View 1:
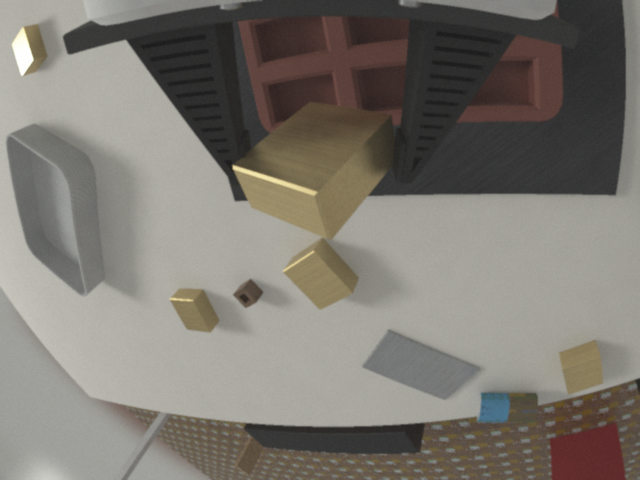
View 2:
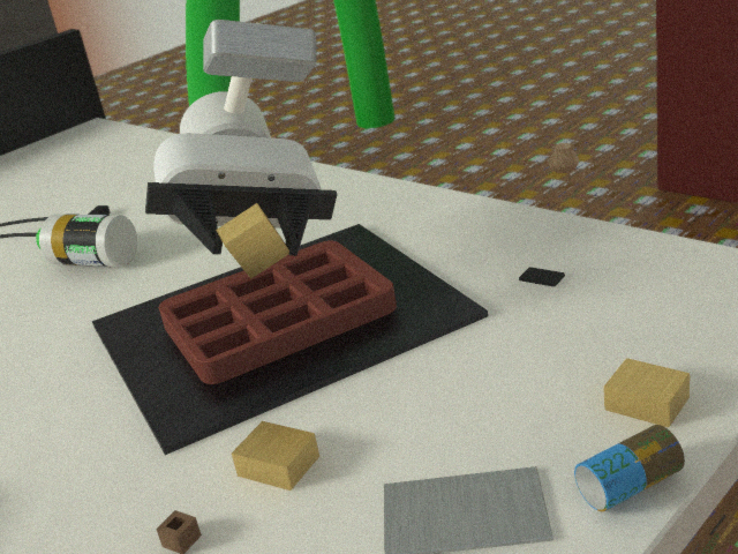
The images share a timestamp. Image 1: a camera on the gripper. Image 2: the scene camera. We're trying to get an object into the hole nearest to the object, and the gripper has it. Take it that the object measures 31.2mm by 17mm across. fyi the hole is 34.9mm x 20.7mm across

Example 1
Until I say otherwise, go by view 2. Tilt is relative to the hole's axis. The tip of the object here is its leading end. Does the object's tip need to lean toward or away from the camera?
It needs to lean toward the camera.
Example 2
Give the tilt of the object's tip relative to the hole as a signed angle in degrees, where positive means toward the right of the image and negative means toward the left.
+16.2°
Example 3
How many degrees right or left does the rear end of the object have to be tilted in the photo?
16.2° right.
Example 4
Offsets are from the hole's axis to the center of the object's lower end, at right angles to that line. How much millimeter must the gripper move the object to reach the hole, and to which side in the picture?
6.7 mm to the right
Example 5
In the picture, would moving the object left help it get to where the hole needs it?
No
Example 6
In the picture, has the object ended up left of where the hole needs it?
Yes
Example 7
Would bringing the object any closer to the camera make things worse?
Yes
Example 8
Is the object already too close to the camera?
Yes
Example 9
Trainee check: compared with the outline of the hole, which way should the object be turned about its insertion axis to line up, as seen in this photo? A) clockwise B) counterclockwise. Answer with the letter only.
B
